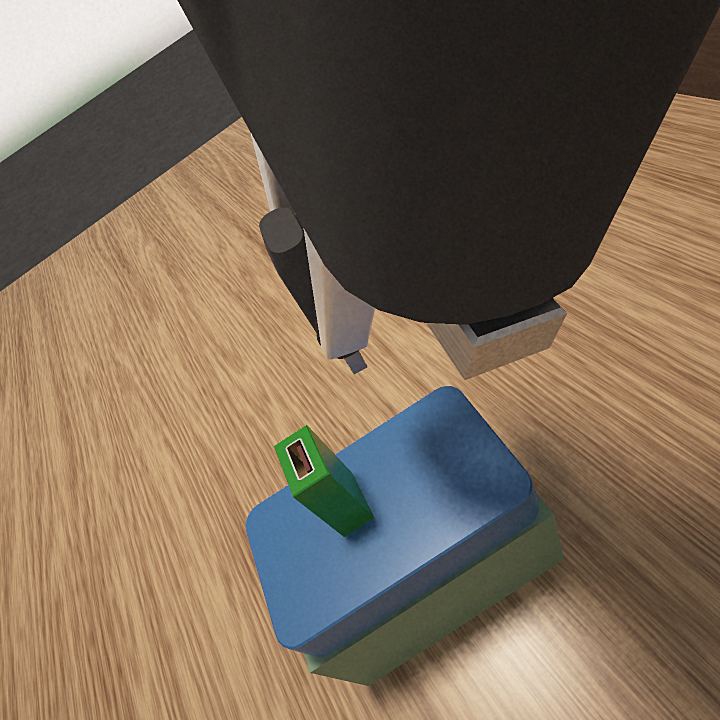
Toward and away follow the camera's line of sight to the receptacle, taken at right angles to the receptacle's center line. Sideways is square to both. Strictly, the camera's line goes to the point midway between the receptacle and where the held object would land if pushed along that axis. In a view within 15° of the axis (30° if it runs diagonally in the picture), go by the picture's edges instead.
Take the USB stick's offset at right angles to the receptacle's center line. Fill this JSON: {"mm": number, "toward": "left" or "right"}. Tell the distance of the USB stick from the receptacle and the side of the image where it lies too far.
{"mm": 30.9, "toward": "right"}
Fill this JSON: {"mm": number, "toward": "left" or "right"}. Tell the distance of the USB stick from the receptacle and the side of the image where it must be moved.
{"mm": 30.9, "toward": "left"}
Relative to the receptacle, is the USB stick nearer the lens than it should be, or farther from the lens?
Farther
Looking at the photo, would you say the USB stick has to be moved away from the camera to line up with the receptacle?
No
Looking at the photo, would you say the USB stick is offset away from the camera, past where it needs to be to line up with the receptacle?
Yes
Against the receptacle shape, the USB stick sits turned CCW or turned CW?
CW
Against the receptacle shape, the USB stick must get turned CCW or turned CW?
CCW
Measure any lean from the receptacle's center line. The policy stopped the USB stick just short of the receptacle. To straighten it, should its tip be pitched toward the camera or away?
Its tip should be pitched toward the camera.
